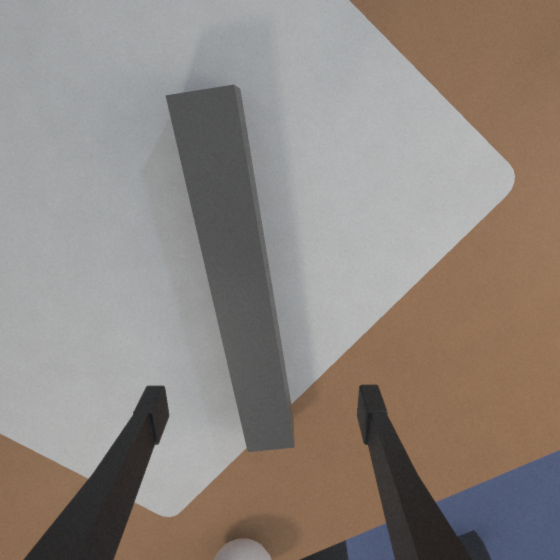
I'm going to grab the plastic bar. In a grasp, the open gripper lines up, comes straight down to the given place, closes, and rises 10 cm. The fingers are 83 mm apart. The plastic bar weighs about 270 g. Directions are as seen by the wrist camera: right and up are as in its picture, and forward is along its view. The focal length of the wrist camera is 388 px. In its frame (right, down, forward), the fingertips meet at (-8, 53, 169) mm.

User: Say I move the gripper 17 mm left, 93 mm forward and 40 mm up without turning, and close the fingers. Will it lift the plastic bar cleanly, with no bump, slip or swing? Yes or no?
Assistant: Yes

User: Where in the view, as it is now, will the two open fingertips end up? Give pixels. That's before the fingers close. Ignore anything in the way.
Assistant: (182, 298) and (304, 297)

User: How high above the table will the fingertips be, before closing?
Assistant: 22 mm

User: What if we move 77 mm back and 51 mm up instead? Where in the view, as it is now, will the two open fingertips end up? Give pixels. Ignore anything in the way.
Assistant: (73, 290) and (423, 288)

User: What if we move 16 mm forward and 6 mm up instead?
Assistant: (177, 377) and (351, 376)

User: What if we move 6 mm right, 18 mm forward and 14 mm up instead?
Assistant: (190, 360) and (361, 359)

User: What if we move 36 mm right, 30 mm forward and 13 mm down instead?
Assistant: (253, 408) and (415, 408)

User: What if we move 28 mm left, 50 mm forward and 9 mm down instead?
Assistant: (143, 389) and (289, 389)

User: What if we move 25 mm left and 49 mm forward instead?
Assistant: (148, 373) and (295, 373)
